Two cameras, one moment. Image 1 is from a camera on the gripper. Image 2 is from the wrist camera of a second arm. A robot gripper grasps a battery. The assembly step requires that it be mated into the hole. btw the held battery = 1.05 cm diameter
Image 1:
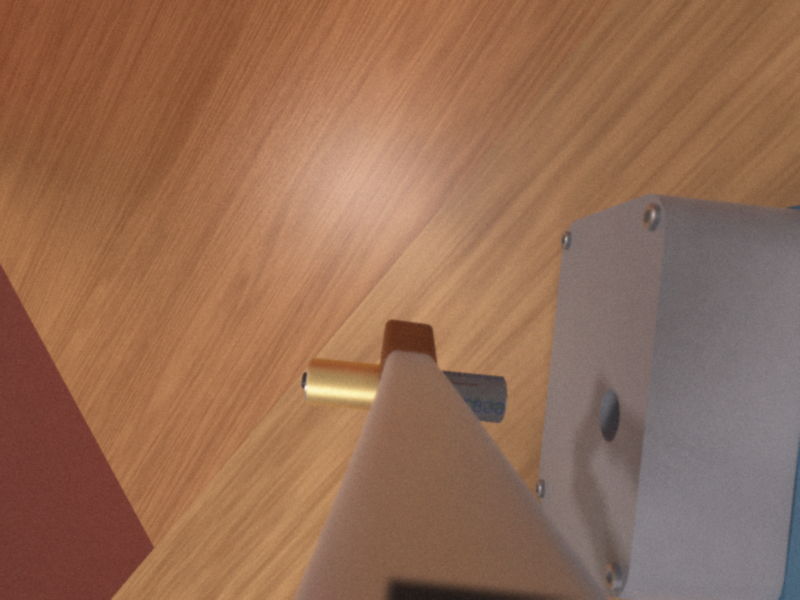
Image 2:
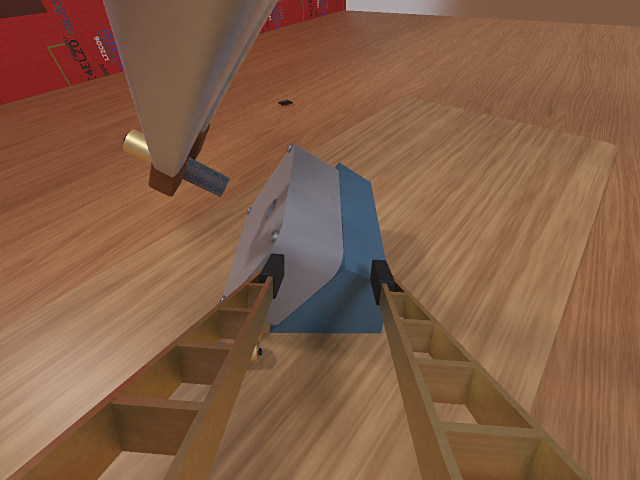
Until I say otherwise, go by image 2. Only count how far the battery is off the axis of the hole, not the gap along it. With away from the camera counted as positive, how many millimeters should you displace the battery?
-1.6 mm
